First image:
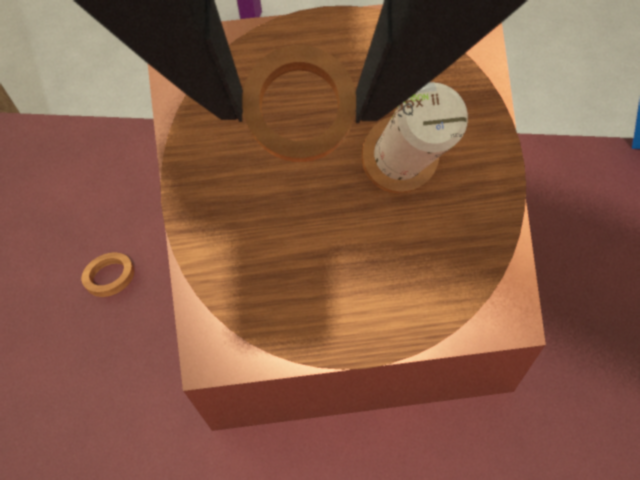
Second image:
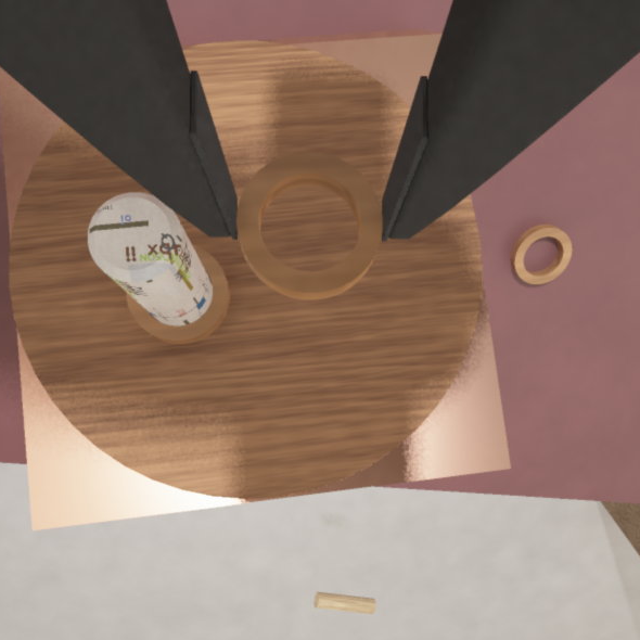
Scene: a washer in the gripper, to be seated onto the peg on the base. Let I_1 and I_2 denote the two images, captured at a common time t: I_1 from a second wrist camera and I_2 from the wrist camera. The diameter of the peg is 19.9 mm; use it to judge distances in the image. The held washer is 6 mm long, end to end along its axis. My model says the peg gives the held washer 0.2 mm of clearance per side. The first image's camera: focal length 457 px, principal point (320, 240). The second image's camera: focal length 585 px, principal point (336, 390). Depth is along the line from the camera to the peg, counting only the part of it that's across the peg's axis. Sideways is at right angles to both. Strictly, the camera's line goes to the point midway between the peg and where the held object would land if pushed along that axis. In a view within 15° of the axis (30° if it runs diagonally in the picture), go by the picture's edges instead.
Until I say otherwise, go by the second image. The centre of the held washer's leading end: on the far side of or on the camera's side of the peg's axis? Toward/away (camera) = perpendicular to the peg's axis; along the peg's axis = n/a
Camera's side

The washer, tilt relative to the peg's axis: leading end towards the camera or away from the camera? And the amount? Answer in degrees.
0°
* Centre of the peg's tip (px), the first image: (434, 115)
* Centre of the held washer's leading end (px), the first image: (299, 108)
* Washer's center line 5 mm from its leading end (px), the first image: (299, 102)
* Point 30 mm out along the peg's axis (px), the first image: (473, 71)
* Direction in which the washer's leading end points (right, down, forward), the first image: [-0.02, 0.03, 1.00]
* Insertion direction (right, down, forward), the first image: [-0.02, 0.04, 1.00]
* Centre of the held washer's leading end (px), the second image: (309, 232)
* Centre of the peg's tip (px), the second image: (132, 233)
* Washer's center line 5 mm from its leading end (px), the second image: (310, 222)
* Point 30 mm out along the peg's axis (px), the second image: (80, 166)
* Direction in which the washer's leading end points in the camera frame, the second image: [-0.07, 0.10, 0.99]
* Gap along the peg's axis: 0.0040 m
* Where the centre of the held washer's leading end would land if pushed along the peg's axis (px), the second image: (309, 238)
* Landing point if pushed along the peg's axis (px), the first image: (300, 113)
